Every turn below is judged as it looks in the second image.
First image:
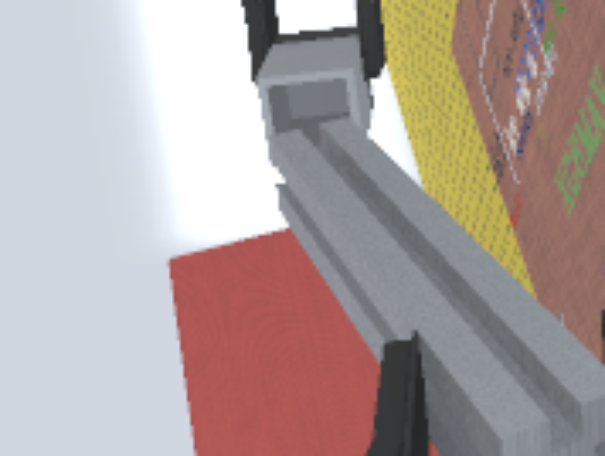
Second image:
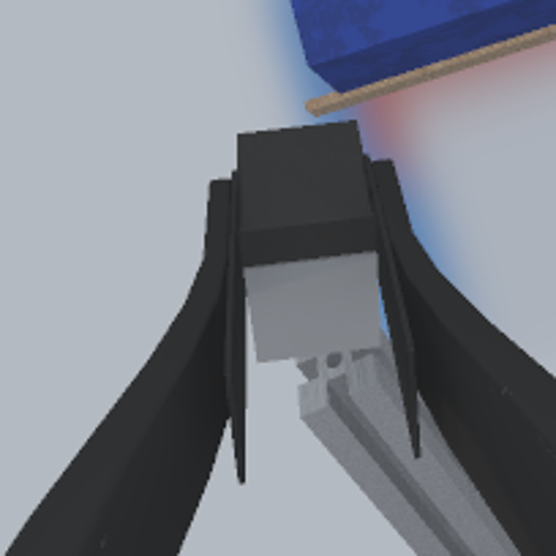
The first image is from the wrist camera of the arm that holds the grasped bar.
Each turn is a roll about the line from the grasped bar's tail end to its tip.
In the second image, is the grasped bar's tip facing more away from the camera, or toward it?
Toward
